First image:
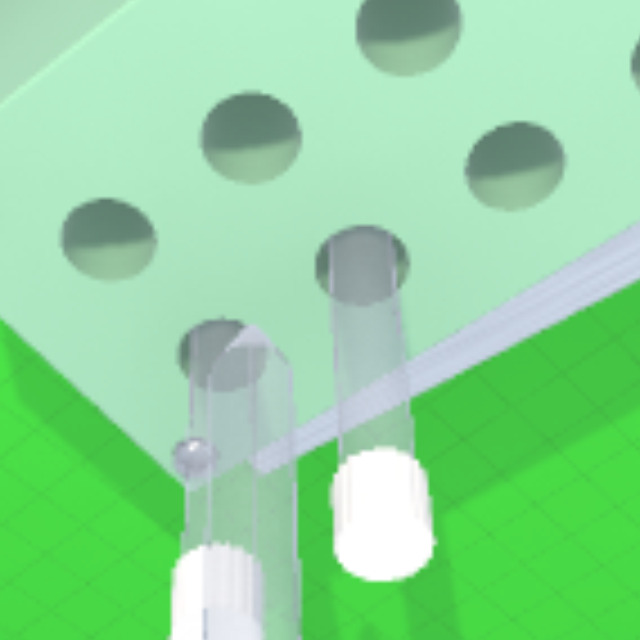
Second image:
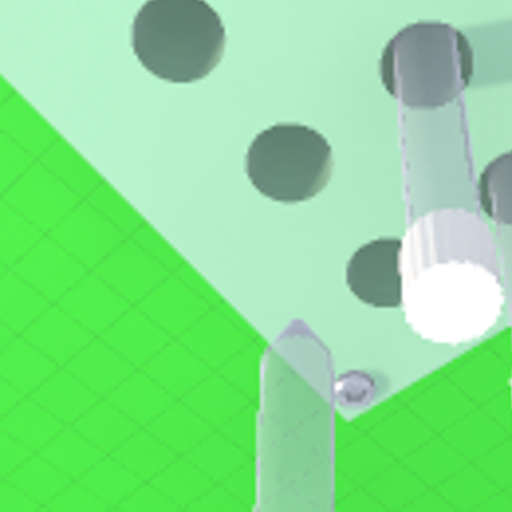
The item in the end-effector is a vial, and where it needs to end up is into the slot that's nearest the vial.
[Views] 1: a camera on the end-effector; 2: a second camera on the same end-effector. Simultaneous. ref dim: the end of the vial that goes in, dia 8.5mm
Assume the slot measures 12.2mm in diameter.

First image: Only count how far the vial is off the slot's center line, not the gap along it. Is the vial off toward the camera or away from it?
away
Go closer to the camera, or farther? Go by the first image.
Closer.
